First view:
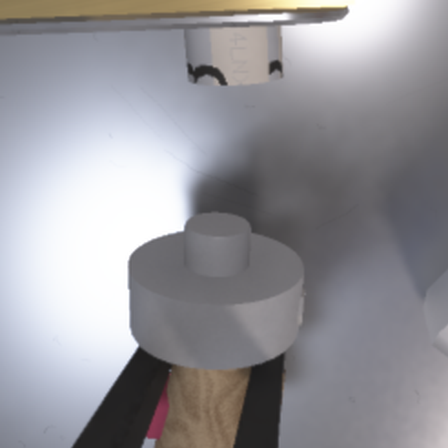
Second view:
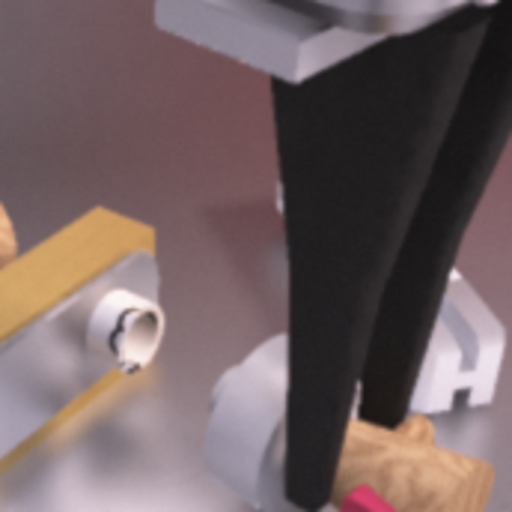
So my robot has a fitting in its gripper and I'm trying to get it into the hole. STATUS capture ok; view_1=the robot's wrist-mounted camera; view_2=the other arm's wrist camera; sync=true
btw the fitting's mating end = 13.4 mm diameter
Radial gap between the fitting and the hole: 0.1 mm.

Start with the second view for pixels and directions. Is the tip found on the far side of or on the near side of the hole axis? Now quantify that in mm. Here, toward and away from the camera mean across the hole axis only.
Near side, 4.7 mm
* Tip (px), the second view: [228, 392]
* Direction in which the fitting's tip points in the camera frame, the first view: [0.07, -0.88, -0.46]
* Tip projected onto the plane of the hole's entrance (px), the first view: [205, 79]
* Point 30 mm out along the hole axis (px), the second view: [249, 387]
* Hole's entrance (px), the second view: [141, 339]
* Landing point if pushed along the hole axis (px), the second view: [127, 346]
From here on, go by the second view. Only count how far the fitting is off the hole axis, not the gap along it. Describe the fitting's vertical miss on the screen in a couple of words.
Too far down
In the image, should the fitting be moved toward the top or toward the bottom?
Top
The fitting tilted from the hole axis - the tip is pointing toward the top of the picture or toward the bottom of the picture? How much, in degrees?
Up, 5°
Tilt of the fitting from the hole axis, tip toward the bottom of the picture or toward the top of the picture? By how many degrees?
Up, 5°
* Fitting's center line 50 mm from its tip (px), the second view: [418, 503]
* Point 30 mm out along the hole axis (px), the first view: [245, 232]
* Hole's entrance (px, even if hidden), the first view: [235, 78]
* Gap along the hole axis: 27.7 mm
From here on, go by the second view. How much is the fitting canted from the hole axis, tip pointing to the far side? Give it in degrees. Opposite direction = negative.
4
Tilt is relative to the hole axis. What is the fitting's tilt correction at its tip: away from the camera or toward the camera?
The tip needs 4° toward the camera.
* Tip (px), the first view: [217, 224]
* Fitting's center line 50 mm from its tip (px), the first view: [212, 422]
